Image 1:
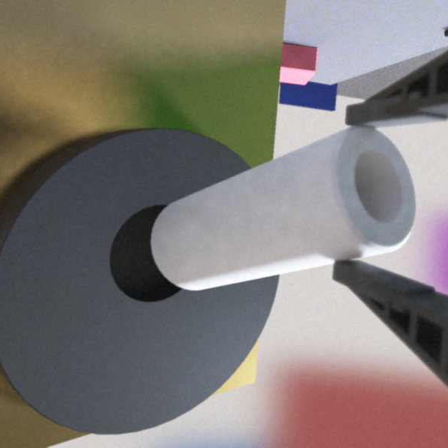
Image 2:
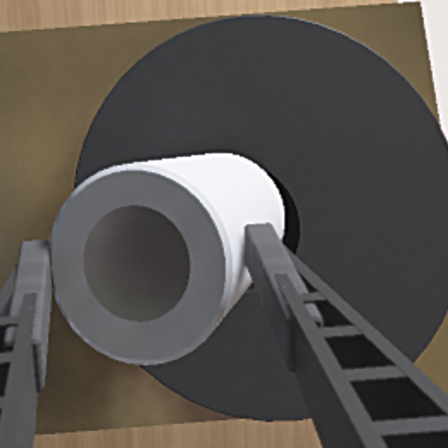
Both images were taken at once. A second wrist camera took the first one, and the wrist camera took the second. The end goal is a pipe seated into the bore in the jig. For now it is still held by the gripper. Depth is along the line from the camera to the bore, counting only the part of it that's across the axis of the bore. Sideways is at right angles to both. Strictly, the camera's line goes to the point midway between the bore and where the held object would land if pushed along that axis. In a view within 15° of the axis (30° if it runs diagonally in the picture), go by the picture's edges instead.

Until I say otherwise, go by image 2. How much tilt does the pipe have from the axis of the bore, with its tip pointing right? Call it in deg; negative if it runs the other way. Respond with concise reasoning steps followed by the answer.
Tip at [222, 215]
50 mm back along its center line: [183, 236]
If it were straight, that would be at [253, 231]
The difference has a component of 69.0 px left
At about 4.5 px/mm, that's 69.0 / 4.5 = 15.3 mm
Its rear end leans asin(15.3 / 50) = 18° that way, so its tip points right
=> +18

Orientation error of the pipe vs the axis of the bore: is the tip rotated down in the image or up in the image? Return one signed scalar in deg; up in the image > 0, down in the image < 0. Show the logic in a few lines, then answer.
Tip at [222, 215]
50 mm back along its center line: [183, 236]
If it were straight, that would be at [253, 231]
The difference has a component of 6.2 px down in the image
At about 4.7 px/mm, that's 6.2 / 4.7 = 1.3 mm
Its rear end leans asin(1.3 / 50) = 1° that way, so its tip points up in the image
=> +1

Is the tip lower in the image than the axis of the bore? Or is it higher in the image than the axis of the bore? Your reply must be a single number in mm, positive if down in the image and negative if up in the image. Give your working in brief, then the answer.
Tip at [222, 215], bore at [236, 226]
Gap along the axis ≈ 16.8 mm
Pushed straight in, it lands at [214, 211]
Its miss has a component of 14.9 px up in the image
Scale that way ≈ 3.45 px/mm
Offset = 14.9 / 3.45 = 4.3 mm
=> -4.3

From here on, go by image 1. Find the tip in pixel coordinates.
[194, 243]

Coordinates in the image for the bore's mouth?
[159, 253]

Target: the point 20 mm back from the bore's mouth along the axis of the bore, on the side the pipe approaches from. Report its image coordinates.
[186, 262]

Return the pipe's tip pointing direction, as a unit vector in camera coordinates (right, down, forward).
[-0.73, 0.25, 0.63]

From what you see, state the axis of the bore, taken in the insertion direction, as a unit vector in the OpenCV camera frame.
[-0.75, -0.06, 0.66]

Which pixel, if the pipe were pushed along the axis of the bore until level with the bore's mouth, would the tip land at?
[171, 236]
